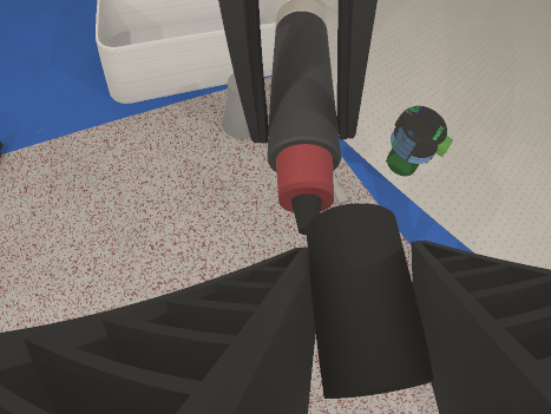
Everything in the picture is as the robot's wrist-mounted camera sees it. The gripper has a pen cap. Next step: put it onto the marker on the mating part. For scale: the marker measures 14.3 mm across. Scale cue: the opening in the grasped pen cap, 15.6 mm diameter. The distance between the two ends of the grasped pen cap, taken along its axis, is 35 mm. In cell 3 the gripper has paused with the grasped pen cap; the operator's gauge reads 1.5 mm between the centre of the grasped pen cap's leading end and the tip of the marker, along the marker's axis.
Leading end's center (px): (351, 226)
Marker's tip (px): (308, 231)
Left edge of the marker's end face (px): (298, 231)
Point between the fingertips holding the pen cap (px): (363, 281)
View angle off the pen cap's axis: 61 degrees
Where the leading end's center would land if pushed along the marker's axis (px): (350, 220)
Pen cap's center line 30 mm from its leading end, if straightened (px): (373, 368)

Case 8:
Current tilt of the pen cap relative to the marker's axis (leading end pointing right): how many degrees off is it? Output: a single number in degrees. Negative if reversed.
-1

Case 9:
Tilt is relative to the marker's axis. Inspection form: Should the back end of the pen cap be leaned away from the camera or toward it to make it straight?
The back end should be leaned 4° away from the camera.

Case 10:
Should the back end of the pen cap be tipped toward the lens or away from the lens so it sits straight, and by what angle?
Away from the lens, 4°

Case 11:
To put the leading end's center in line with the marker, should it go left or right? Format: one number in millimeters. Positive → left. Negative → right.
9.3

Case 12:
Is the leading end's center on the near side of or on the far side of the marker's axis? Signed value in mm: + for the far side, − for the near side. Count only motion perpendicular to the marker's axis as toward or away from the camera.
-3.7
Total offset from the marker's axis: 10.0 mm
